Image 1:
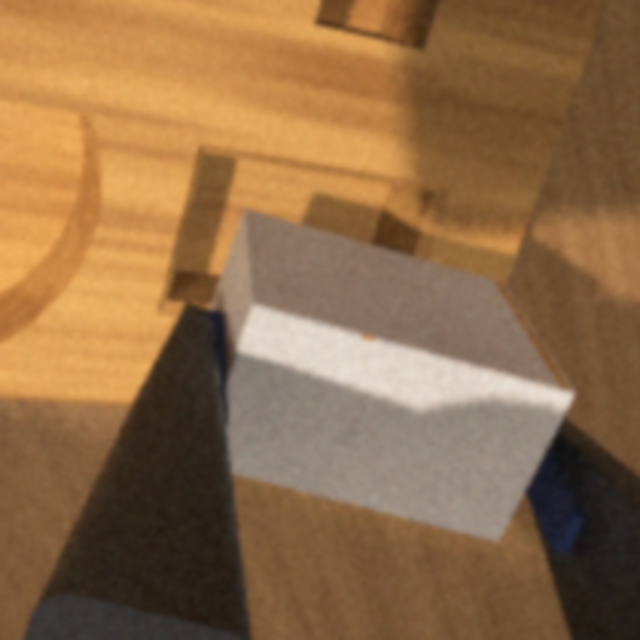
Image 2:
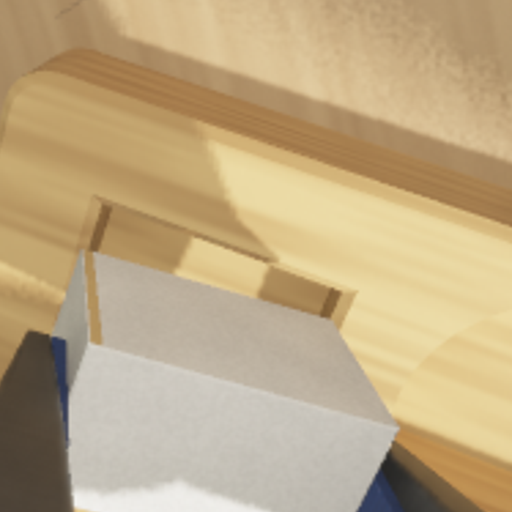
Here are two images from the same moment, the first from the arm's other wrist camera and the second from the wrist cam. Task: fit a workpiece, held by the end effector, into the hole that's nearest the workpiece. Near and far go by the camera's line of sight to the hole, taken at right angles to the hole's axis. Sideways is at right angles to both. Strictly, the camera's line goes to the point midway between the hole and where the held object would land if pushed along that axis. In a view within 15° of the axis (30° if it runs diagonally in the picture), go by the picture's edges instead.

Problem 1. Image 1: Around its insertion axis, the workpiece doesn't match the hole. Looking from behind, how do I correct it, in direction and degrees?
Counter-clockwise by 2.3°
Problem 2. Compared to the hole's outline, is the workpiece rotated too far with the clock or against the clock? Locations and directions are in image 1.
with
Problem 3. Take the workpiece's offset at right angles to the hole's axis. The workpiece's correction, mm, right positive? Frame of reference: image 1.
2.7 mm
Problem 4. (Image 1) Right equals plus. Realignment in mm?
2.7 mm
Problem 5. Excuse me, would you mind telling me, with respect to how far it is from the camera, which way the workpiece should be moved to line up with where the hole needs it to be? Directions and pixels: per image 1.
Nearer the camera
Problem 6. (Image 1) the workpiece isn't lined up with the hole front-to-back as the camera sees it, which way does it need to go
forward, toward the camera
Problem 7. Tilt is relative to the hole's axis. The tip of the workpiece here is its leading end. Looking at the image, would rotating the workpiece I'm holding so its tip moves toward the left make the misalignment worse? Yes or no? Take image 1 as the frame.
No
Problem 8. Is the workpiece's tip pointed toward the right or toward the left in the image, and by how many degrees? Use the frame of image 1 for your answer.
Toward the right, 13.4°
